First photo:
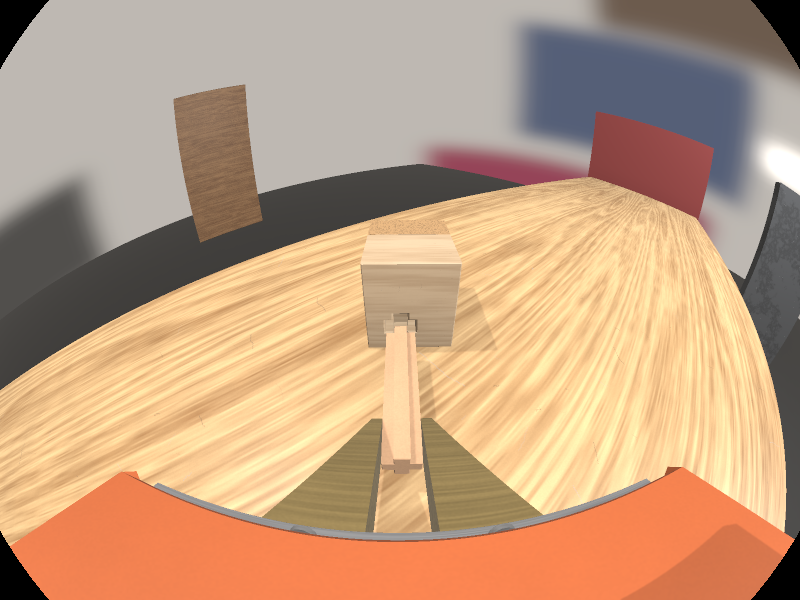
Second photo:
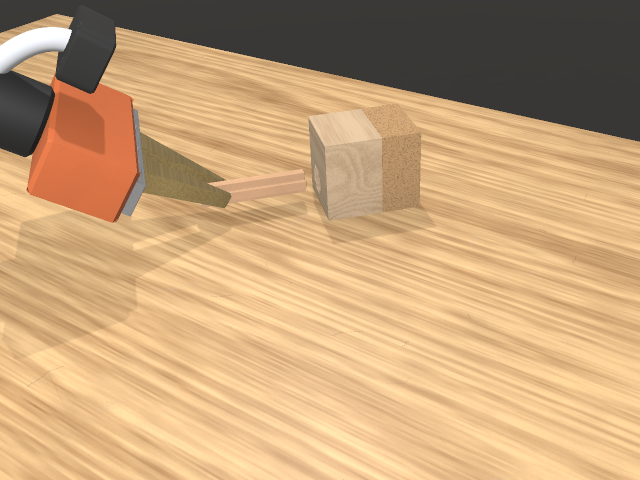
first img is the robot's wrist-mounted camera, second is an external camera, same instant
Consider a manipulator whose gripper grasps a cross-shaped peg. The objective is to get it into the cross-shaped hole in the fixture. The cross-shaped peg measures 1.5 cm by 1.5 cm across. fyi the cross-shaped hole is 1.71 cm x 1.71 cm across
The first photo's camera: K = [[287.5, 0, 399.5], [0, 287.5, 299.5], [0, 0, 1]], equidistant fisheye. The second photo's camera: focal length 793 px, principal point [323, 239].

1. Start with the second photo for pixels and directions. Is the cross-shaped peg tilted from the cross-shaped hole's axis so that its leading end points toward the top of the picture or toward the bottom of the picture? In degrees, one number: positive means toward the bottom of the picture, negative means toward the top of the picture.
0
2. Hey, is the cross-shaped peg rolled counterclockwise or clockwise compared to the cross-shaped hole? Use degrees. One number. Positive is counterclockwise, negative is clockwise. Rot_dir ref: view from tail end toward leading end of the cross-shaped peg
0
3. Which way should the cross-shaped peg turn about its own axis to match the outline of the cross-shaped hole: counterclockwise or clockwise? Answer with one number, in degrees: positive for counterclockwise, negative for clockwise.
0
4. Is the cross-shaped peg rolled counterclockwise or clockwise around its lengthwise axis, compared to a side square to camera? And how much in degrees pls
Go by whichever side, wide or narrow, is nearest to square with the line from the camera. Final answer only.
29° clockwise
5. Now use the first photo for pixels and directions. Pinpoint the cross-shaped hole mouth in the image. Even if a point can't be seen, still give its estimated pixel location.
[400, 326]
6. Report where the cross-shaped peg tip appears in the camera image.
[400, 336]
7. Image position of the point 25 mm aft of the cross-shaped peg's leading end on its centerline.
[401, 371]
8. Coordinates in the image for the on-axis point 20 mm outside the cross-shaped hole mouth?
[400, 351]
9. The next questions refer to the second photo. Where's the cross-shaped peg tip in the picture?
[304, 180]
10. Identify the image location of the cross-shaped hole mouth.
[317, 179]
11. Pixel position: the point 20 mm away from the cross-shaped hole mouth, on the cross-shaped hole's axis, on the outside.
[289, 183]
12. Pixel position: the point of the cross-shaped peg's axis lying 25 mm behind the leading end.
[269, 185]
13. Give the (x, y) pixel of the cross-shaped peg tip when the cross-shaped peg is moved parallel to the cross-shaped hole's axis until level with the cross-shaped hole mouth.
[317, 178]
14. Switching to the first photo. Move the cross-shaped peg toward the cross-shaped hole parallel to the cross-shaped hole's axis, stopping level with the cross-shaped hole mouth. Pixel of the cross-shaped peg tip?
[400, 325]
